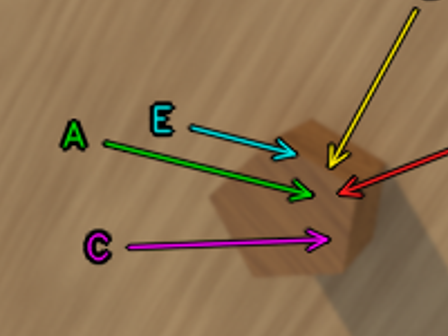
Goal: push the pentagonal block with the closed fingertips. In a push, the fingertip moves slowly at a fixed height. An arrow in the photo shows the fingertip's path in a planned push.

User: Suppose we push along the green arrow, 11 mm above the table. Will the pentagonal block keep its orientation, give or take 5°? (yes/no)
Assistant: yes
